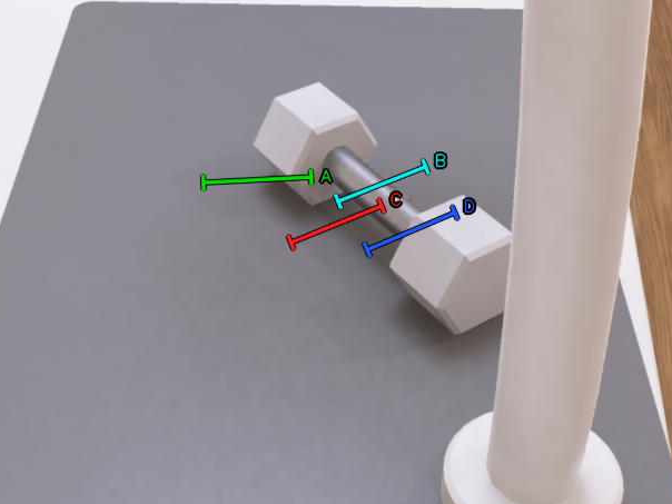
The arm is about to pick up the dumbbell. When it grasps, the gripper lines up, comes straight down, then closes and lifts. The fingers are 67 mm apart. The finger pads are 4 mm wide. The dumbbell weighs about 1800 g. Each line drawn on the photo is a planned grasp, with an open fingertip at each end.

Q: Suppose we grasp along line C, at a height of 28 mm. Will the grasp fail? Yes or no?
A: Yes
